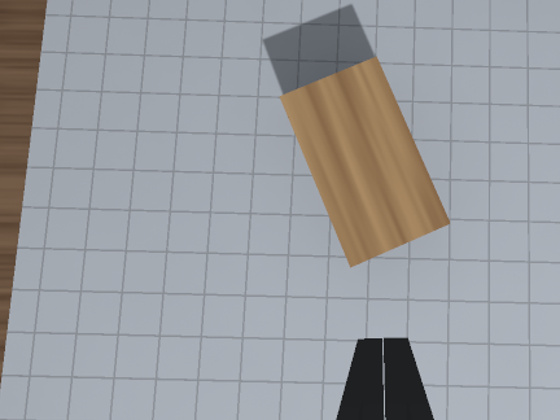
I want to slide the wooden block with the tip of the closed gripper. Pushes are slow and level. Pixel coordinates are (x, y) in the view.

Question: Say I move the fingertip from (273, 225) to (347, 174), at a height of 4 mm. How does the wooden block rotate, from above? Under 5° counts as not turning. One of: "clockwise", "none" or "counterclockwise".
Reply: none
